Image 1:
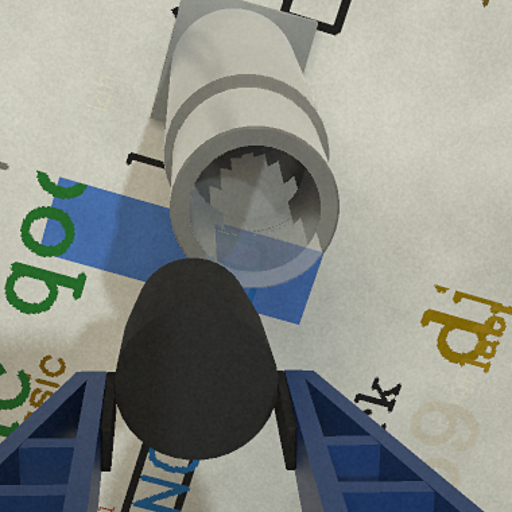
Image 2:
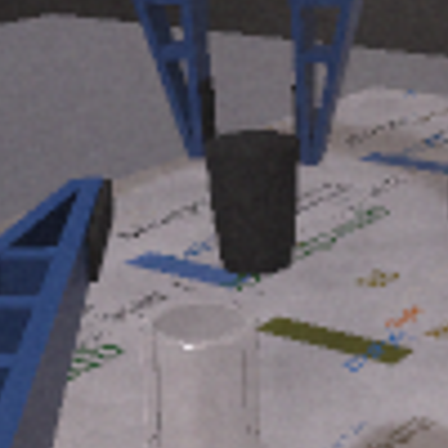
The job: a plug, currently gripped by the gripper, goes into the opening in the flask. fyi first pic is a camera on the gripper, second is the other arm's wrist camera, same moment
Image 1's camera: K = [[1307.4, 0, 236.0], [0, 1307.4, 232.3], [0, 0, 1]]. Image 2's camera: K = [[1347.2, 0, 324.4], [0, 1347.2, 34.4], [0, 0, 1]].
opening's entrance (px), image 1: (254, 209)
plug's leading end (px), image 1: (192, 311)
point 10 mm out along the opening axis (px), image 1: (257, 228)
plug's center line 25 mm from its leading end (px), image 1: (195, 373)
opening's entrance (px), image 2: (199, 321)
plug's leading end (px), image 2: (257, 262)
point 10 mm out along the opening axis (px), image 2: (198, 279)
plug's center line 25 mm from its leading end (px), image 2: (252, 160)
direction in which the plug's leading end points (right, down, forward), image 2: [0.04, 0.98, 0.20]
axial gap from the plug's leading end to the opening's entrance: 10.6 mm
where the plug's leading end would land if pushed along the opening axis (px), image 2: (258, 304)
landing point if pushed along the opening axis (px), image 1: (192, 287)
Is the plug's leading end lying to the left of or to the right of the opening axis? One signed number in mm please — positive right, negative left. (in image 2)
+13.8
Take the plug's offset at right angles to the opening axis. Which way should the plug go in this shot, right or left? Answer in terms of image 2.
It should go left.
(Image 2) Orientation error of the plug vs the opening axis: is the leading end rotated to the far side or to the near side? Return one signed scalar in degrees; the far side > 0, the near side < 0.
+1
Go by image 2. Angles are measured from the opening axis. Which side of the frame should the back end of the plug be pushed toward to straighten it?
Right
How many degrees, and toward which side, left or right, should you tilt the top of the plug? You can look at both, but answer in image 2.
2 degrees, right
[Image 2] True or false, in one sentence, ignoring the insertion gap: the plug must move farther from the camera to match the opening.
False, it must not move farther from the camera.
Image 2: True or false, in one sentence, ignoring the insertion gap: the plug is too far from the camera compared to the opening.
True, it is too far from the camera.
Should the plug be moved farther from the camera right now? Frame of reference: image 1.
No
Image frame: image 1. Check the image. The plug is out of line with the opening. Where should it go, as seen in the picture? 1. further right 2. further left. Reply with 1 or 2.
1
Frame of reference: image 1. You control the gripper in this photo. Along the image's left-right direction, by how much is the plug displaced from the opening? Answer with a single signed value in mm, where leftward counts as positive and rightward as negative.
+10.7 mm
